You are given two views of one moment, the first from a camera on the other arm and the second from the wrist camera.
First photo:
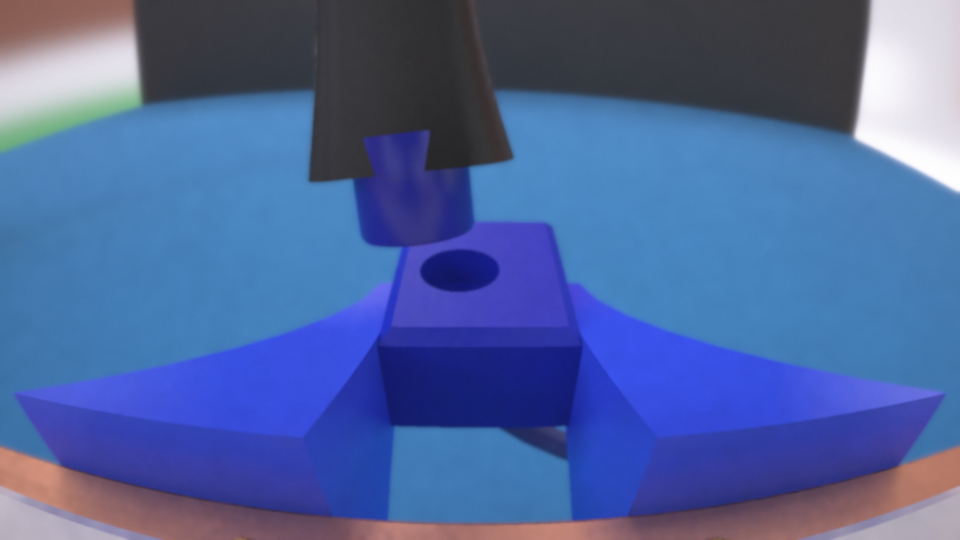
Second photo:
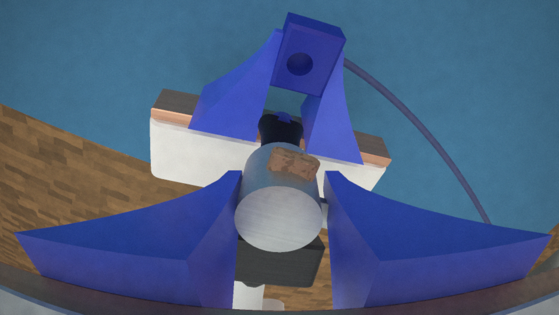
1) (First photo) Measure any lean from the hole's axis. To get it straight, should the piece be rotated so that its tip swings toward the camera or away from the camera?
Away from the camera

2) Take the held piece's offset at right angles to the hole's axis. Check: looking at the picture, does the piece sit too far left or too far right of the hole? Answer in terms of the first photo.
Too far left

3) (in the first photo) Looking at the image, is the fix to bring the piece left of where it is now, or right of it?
The fix is to bring it right.

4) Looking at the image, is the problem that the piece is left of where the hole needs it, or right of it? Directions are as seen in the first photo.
It's left of it.

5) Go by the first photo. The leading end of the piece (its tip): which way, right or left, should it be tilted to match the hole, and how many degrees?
Left, 4°

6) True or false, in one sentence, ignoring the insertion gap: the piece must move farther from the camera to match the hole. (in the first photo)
True, it must move farther from the camera.

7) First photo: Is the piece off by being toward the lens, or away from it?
Toward the lens, 18.7 mm.
